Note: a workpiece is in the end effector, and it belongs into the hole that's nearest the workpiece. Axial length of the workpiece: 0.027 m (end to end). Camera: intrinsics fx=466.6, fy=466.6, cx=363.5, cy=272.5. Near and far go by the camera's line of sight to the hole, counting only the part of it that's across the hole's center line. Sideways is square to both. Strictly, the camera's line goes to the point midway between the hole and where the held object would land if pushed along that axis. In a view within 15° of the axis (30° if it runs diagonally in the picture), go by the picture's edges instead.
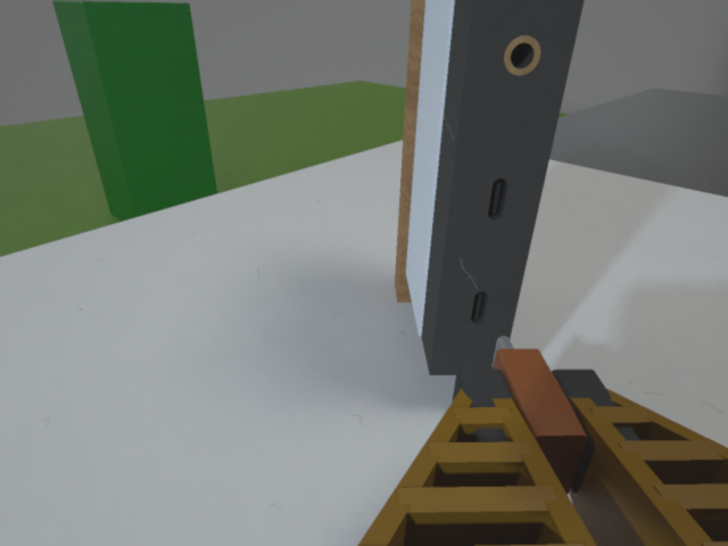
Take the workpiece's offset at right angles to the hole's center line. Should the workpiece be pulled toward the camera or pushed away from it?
pushed
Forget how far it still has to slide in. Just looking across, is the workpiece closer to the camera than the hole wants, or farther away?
closer
